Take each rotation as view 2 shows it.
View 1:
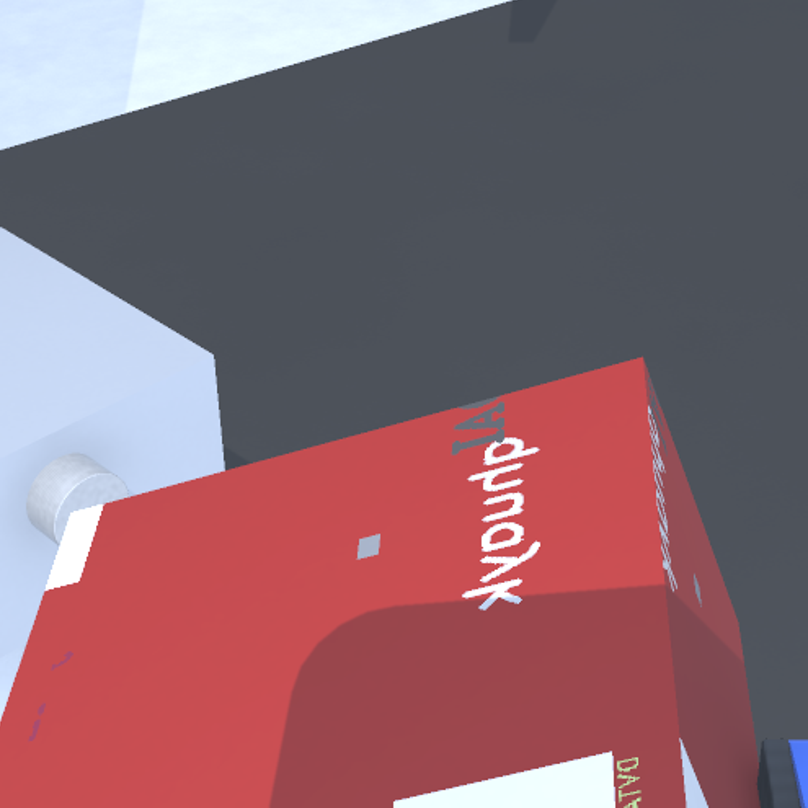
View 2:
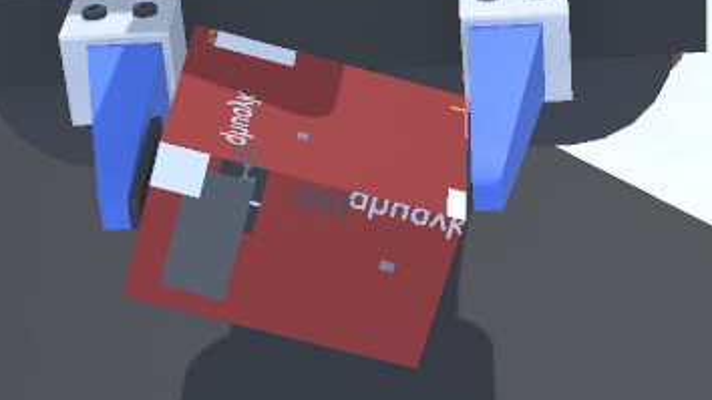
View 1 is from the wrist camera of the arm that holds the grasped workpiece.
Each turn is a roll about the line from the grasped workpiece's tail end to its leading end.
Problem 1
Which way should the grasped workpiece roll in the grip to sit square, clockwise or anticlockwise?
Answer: Anticlockwise
